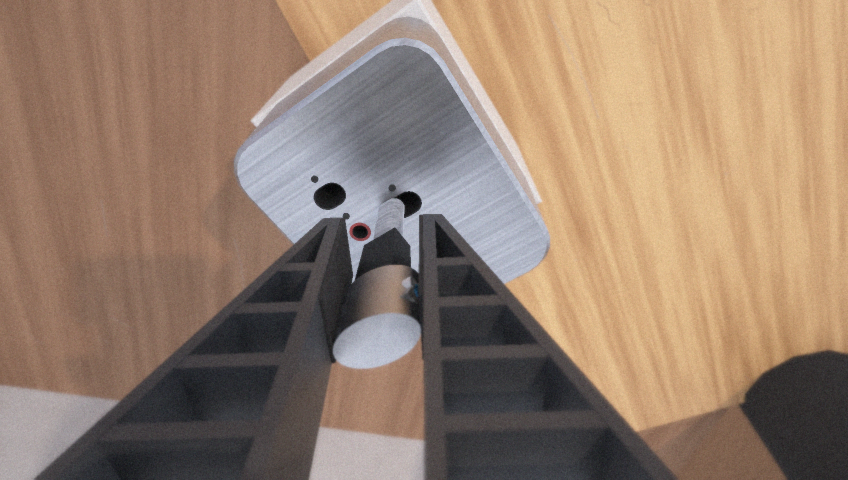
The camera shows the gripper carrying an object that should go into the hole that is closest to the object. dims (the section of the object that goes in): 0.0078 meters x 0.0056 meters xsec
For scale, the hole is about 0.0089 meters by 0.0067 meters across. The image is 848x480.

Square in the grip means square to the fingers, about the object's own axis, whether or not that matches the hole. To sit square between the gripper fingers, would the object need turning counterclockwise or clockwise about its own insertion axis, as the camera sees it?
Clockwise
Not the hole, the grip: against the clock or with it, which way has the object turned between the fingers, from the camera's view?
against
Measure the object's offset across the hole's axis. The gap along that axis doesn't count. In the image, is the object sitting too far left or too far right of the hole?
Left
